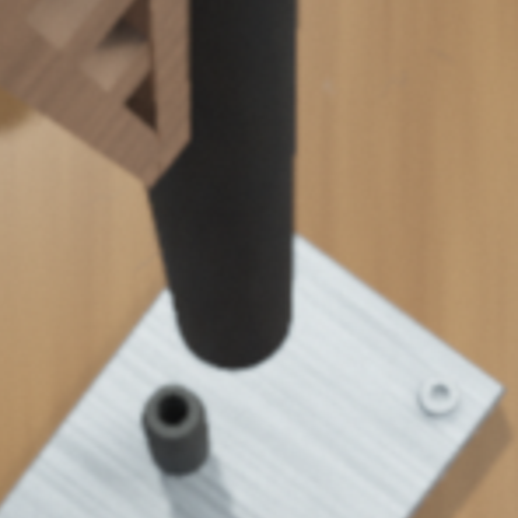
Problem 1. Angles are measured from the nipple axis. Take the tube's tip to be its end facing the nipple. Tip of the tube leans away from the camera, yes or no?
No
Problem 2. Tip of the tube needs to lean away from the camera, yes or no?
Yes
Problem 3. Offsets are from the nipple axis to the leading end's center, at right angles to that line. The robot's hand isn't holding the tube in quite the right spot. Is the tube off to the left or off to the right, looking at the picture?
It's off to the right.
